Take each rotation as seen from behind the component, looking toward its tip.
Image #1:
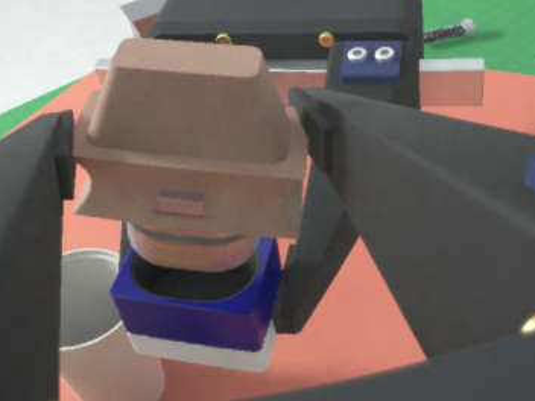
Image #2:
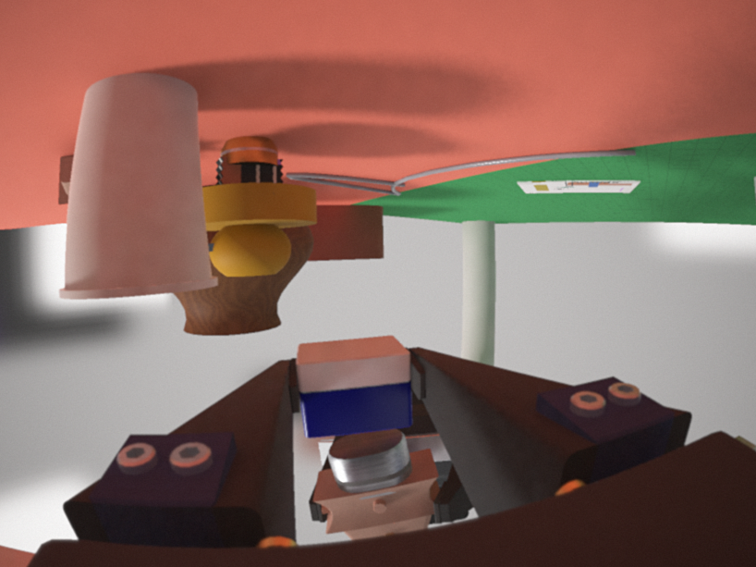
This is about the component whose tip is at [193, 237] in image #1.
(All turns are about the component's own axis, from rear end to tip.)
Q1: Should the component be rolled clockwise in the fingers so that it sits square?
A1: no

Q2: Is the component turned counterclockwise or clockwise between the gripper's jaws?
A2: clockwise

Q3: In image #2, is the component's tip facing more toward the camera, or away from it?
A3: toward
